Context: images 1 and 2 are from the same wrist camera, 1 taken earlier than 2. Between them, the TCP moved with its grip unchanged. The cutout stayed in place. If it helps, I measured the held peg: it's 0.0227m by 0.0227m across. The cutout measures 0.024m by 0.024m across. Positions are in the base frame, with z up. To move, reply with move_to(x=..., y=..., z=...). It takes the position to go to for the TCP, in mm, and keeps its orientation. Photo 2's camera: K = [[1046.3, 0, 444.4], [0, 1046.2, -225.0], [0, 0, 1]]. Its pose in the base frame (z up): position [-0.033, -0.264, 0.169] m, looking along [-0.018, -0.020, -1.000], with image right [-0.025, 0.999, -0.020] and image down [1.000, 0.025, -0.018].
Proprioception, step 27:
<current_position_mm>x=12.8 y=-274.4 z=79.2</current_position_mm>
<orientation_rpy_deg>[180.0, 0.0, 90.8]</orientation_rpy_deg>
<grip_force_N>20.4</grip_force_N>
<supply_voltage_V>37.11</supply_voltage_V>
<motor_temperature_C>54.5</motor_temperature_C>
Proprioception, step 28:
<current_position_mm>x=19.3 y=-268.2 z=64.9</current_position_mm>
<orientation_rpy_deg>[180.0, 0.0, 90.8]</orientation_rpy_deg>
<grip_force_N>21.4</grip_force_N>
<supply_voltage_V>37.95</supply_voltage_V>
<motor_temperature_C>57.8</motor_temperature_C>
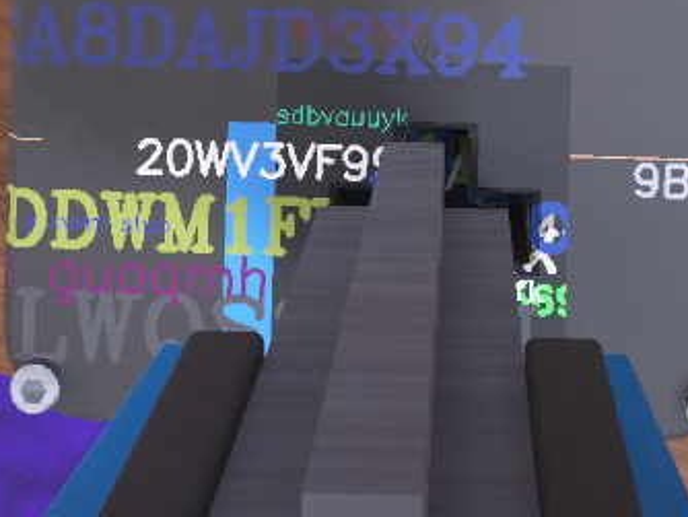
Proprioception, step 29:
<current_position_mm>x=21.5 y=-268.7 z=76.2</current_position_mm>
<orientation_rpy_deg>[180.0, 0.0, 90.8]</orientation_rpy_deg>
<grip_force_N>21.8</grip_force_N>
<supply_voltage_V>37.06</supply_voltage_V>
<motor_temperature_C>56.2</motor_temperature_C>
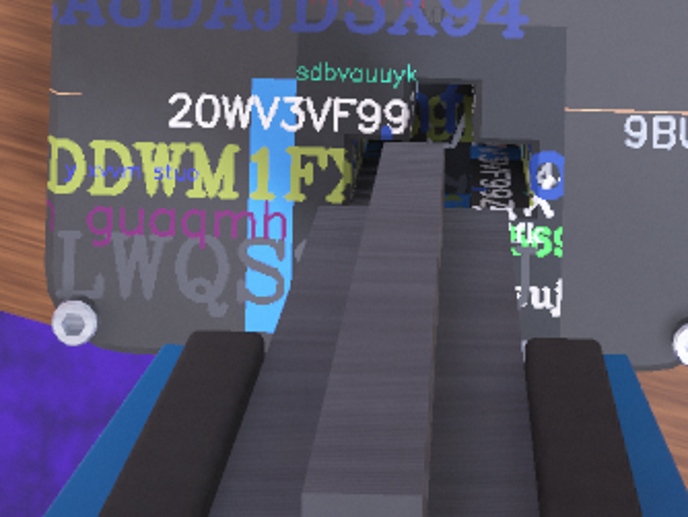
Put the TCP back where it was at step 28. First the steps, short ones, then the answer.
Now at x=21.5 y=-268.7 z=76.2
Move by x=-2.2 y=0.5 z=-11.3
x: 21.5 - 2.2 = 19.3
y: -268.7 + 0.5 = -268.2
z: 76.2 - 11.3 = 64.9
Answer: move_to(x=19.3, y=-268.2, z=64.9)
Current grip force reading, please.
21.8 N
